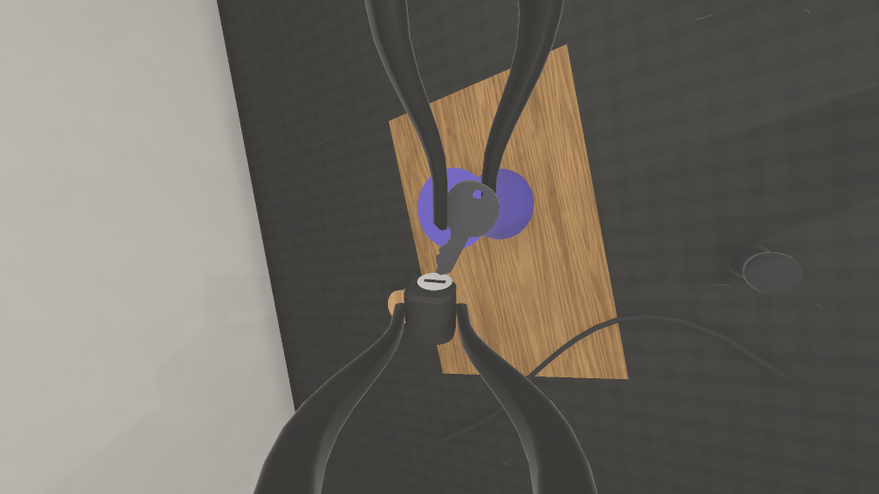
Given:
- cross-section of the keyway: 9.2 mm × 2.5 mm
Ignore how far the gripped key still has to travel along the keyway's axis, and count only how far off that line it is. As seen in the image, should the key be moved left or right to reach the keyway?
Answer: Left
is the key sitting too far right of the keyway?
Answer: yes
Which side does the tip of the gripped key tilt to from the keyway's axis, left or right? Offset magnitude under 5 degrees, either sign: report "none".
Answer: Left
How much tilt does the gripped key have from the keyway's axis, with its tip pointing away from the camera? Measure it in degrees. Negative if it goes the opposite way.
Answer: 0
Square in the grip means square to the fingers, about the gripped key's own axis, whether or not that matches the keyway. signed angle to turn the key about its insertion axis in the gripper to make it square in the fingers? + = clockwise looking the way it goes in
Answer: -31°
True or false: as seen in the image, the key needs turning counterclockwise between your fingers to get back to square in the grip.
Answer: True
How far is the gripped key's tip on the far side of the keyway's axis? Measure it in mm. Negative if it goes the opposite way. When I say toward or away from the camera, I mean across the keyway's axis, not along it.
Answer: -0.3
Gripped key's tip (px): (438, 272)
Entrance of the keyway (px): (434, 281)
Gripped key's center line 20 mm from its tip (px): (459, 231)
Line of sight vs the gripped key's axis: 64 degrees
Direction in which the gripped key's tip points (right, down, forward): [-0.41, 0.83, 0.37]
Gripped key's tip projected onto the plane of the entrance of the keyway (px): (438, 281)
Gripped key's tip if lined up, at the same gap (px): (434, 272)
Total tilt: 25 degrees
